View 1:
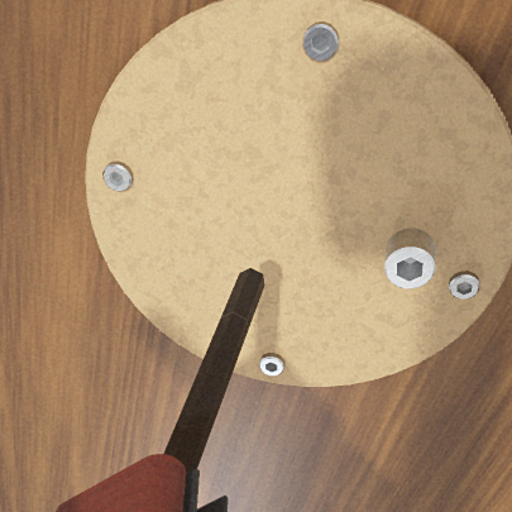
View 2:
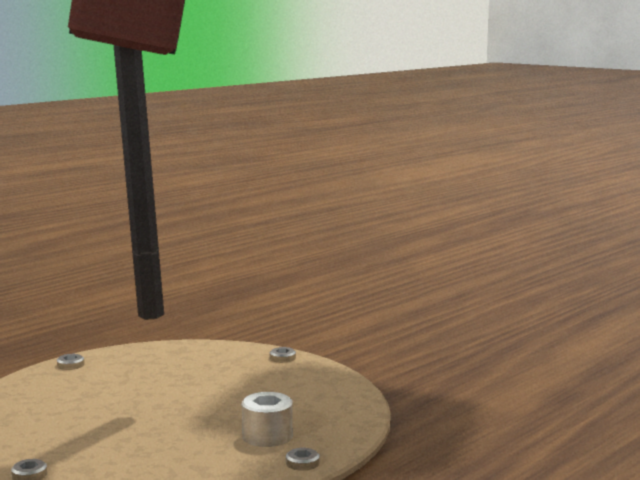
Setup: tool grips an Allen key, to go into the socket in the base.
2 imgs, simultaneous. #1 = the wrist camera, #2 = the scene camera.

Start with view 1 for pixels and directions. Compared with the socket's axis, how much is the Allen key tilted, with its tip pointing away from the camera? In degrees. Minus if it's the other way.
-1

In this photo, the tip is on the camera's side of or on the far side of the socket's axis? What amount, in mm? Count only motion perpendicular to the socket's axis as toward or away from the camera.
0 mm

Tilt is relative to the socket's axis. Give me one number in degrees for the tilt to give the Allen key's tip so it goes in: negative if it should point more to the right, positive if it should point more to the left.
+3°

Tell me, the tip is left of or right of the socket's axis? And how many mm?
31 mm left

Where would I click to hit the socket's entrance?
x=409, y=269

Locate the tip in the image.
x=252, y=278

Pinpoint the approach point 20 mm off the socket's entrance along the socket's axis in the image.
x=407, y=329

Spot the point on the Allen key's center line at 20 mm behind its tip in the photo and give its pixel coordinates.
x=227, y=343

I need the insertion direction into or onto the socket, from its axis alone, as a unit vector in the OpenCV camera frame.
[0.19, -0.67, 0.72]

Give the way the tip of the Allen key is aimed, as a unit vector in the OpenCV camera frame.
[0.23, -0.67, 0.70]

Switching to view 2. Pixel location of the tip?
x=151, y=316

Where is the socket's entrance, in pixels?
x=267, y=400

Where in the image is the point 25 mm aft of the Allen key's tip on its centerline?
x=141, y=202

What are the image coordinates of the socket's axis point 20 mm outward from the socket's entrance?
x=266, y=305

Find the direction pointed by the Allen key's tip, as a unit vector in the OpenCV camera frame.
[0.05, 0.97, 0.22]

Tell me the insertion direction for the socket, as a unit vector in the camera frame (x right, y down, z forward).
[0.00, 0.97, 0.23]

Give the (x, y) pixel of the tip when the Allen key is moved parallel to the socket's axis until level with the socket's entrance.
x=153, y=370

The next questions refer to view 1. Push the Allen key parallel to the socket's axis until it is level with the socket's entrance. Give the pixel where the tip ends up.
x=263, y=245
